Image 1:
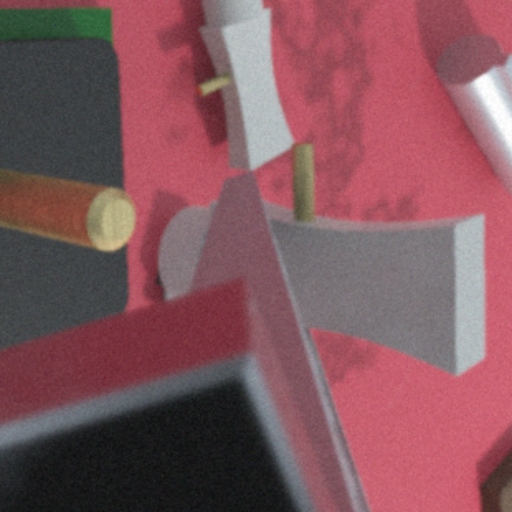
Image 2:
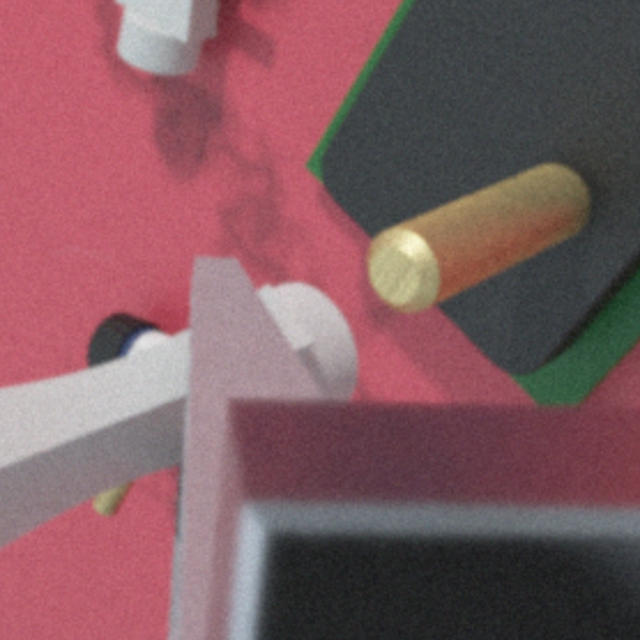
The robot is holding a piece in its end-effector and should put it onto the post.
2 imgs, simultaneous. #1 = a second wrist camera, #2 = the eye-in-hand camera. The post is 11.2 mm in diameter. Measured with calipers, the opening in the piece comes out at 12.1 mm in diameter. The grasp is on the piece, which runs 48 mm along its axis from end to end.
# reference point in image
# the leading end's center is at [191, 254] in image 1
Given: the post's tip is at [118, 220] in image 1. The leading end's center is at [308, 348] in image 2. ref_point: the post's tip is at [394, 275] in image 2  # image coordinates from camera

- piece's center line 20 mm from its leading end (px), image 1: [293, 269]
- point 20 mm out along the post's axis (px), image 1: [197, 236]
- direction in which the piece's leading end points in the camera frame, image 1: [-0.80, -0.07, 0.60]
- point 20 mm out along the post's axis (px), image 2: [294, 321]
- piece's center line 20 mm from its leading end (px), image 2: [176, 401]
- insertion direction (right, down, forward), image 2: [0.68, -0.28, 0.67]
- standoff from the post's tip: 23.1 mm
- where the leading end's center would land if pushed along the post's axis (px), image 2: [424, 292]
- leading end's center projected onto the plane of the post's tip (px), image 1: [98, 234]
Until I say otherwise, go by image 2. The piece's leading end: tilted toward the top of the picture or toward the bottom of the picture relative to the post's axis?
down
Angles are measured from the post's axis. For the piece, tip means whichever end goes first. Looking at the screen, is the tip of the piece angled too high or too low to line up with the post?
Too low
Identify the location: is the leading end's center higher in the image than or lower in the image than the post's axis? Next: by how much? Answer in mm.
3.6 mm lower
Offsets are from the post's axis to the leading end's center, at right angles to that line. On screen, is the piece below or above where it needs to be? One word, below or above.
below
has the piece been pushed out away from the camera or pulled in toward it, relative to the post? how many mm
pulled in toward the camera, 3.2 mm
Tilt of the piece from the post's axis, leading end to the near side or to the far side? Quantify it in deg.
3 deg to the near side
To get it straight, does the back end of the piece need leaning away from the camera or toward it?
Toward the camera
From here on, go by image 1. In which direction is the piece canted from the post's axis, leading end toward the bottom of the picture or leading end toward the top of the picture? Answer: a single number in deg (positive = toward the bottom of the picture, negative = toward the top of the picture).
+3
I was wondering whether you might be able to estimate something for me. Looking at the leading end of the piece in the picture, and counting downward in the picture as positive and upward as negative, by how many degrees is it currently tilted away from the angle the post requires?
+3°
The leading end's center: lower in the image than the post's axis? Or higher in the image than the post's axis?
lower
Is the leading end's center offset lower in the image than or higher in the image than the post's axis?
lower
